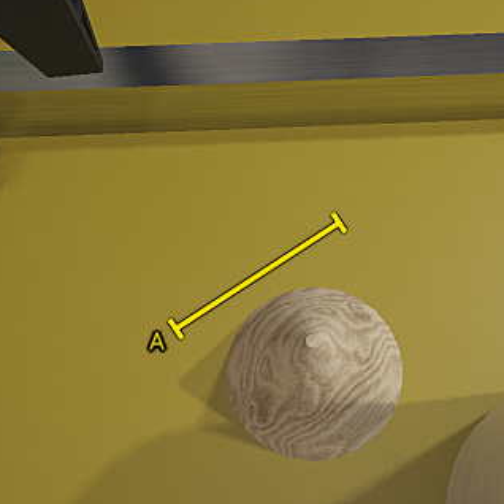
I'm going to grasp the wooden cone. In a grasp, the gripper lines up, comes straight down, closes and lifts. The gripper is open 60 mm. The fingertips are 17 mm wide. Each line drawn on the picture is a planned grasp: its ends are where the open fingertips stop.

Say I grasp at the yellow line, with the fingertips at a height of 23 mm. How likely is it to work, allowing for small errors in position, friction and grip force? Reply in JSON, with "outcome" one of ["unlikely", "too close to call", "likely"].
{"outcome": "unlikely"}
